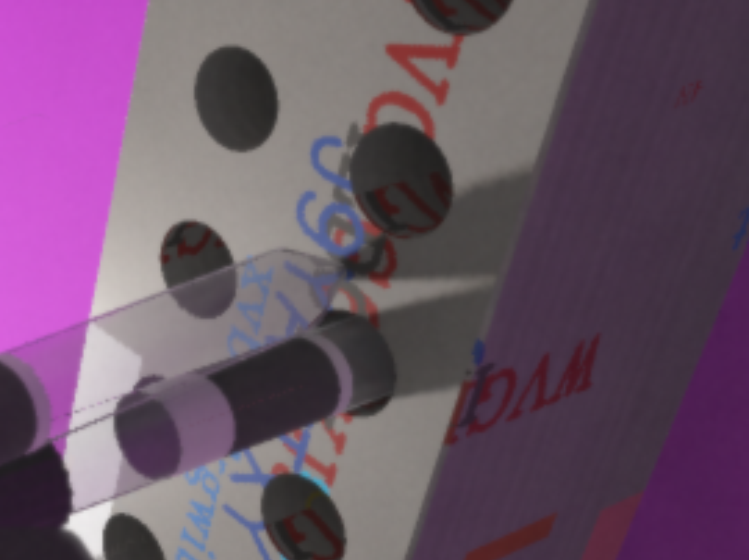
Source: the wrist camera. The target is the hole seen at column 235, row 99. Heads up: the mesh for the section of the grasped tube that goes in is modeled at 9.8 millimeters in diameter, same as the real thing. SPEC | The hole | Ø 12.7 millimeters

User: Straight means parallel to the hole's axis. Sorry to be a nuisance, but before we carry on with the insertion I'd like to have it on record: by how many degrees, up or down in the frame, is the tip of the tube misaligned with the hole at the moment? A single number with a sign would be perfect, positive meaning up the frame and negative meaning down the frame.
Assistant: +2°

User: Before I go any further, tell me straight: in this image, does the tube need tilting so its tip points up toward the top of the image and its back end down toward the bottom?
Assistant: No

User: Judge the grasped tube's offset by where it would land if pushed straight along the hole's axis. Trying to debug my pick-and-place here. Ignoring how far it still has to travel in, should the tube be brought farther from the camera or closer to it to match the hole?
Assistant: Farther

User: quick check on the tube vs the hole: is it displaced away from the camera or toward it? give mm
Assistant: toward the camera, 7 mm

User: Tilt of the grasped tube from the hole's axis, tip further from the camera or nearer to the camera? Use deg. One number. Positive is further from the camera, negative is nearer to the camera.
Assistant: 5

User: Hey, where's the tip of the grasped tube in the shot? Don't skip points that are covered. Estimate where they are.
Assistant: (336, 271)

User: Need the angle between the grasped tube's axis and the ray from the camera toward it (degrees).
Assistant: 38°

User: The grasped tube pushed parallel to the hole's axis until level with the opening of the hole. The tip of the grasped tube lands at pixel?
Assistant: (338, 270)
